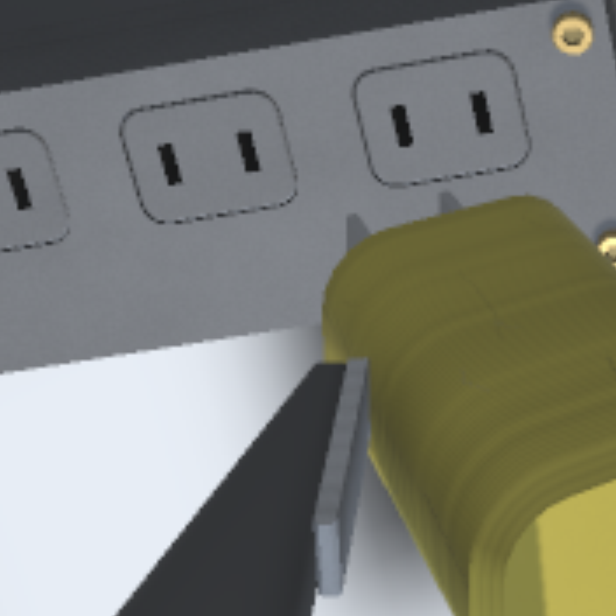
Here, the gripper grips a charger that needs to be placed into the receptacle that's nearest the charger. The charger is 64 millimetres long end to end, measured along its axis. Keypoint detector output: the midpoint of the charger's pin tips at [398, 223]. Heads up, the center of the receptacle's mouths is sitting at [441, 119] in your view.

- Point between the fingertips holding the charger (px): [563, 390]
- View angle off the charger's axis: 35°
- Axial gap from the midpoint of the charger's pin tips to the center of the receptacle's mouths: 33.7 mm
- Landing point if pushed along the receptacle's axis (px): [426, 103]
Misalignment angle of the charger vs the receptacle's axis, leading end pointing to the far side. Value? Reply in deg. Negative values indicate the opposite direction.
8
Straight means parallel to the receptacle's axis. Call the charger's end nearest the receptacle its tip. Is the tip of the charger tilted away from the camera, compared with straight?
Yes
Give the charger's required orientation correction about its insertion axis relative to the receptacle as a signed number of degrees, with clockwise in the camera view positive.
-11°
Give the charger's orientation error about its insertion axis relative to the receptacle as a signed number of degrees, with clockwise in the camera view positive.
11°
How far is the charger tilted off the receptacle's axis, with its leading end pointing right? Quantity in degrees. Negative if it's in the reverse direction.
-26
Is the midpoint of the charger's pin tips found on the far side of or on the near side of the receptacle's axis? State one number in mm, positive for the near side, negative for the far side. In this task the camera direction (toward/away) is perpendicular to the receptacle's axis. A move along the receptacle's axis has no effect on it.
2.2
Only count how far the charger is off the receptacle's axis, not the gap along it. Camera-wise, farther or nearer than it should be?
Nearer
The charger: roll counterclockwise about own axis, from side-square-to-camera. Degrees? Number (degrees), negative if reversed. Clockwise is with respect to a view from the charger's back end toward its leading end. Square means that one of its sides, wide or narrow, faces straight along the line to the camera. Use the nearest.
-29
